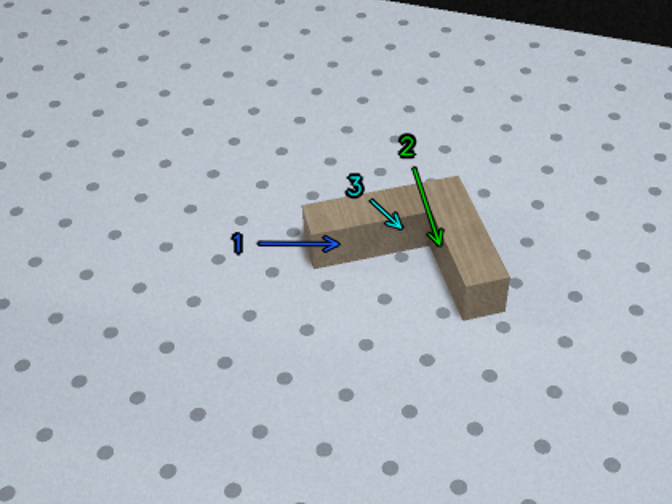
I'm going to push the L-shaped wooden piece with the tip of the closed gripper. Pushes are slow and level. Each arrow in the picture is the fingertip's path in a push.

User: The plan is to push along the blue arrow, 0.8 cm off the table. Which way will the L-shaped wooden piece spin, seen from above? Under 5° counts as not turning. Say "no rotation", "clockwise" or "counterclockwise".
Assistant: no rotation

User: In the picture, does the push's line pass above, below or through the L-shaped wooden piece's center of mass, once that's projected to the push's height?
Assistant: Through it

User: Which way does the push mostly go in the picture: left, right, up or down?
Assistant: right
